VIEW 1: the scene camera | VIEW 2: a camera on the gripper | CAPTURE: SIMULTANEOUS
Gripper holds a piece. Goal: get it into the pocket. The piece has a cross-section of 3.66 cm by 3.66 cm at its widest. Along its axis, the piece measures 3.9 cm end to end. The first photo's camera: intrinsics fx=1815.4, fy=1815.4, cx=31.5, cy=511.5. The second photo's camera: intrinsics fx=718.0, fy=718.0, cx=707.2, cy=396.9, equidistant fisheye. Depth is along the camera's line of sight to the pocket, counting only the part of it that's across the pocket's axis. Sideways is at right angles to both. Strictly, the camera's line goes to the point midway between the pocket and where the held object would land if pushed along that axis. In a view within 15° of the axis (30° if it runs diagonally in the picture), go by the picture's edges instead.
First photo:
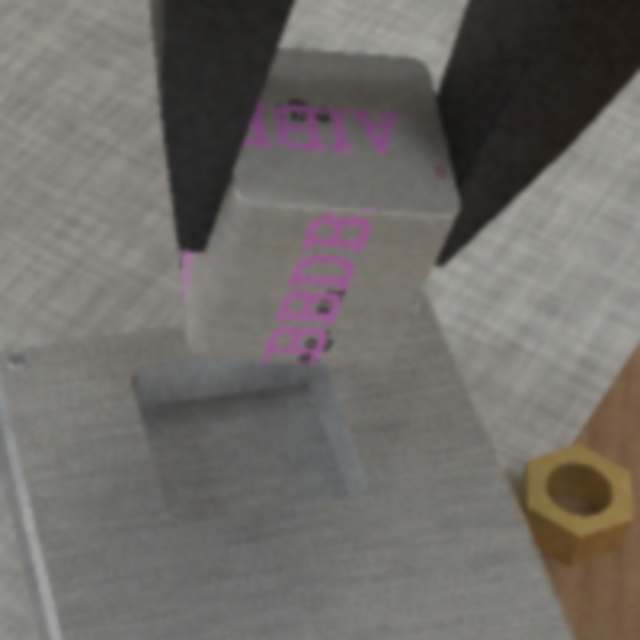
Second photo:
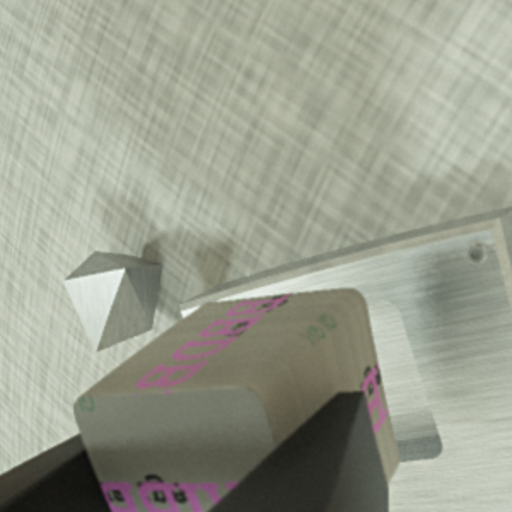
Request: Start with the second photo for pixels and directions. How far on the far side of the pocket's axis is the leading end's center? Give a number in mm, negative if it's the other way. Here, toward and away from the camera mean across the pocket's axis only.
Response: -10.7
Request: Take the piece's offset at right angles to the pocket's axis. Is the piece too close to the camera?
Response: Yes.
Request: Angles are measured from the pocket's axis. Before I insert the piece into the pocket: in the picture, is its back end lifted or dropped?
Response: Dropped
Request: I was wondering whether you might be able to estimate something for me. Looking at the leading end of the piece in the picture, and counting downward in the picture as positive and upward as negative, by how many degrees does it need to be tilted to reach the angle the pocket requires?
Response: +5.5°
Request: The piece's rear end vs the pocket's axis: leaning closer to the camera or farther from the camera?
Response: Closer
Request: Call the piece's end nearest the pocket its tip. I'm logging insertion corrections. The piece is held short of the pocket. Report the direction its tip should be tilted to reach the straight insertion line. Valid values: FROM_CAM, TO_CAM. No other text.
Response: TO_CAM
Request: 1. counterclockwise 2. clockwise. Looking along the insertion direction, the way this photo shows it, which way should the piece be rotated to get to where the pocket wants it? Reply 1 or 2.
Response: 1
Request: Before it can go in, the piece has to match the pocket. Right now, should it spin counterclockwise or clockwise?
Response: counterclockwise
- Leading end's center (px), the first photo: [280, 284]
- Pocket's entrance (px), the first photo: [247, 430]
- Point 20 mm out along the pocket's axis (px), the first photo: [257, 359]
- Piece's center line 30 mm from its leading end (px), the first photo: [322, 165]
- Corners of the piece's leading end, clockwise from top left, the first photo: [172, 203], [365, 215], [394, 370], [188, 359]
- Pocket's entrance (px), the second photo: [350, 392]
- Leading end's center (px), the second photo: [296, 388]
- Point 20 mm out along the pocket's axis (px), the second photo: [306, 433]
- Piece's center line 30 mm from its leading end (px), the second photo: [220, 475]
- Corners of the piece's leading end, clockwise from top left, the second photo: [194, 303], [364, 285], [404, 471], [245, 474]
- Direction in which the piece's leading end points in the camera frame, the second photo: [-0.08, -0.45, 0.89]
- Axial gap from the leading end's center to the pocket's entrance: 25.9 mm
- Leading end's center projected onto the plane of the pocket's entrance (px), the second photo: [358, 339]
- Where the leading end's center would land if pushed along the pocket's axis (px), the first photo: [265, 378]
